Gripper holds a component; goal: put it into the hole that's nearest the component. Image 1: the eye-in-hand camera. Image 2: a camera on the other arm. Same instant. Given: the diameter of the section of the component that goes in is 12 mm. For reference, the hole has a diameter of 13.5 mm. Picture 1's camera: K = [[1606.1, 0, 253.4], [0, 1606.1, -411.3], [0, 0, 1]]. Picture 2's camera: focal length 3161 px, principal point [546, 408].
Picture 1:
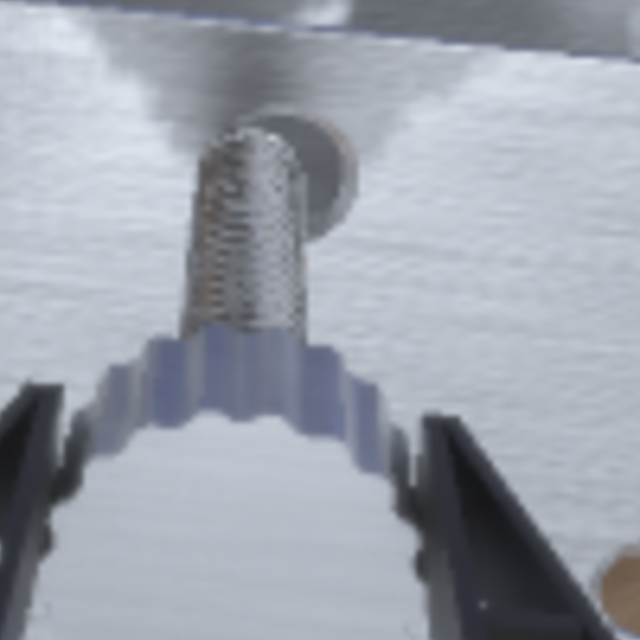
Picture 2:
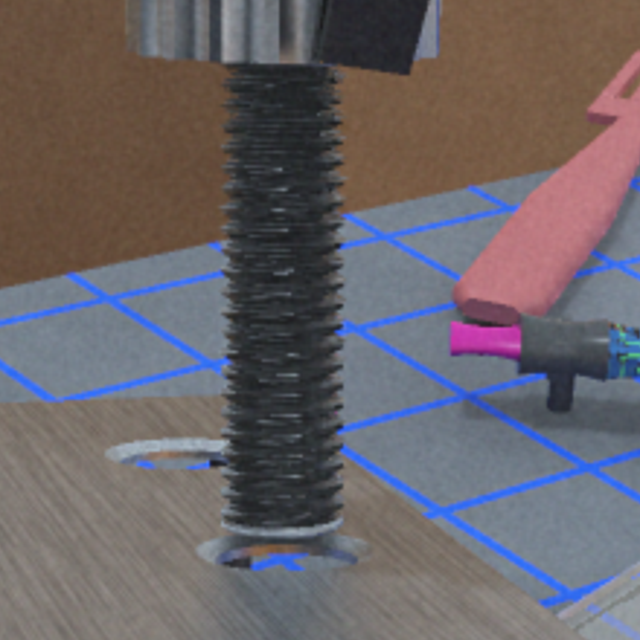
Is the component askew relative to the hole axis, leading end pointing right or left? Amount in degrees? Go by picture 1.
0 deg
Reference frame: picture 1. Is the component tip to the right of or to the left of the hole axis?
Left
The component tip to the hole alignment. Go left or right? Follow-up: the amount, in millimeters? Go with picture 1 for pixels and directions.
Right, 4 mm
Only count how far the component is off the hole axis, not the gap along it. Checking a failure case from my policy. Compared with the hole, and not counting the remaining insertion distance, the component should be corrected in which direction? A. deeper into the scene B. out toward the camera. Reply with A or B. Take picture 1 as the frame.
A
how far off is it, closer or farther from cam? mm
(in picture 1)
closer, 1 mm
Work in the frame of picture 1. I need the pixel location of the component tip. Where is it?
[249, 177]
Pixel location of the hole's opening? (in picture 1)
[282, 176]
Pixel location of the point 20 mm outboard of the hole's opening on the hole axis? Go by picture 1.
[281, 289]
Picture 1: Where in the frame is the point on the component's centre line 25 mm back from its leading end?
[243, 324]
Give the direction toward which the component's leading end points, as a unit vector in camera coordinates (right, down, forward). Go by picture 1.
[0.02, -0.19, 0.98]
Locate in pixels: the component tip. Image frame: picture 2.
[282, 525]
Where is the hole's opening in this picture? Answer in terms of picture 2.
[286, 550]
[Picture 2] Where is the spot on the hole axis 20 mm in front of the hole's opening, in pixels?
[286, 340]
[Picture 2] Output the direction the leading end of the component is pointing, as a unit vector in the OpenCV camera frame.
[-0.02, 0.98, 0.18]
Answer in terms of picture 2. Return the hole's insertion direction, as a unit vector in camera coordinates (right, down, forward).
[-0.02, 0.98, 0.18]
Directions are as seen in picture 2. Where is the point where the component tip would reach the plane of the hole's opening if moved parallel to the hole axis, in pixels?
[282, 541]
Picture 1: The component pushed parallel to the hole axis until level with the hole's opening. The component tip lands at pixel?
[250, 169]
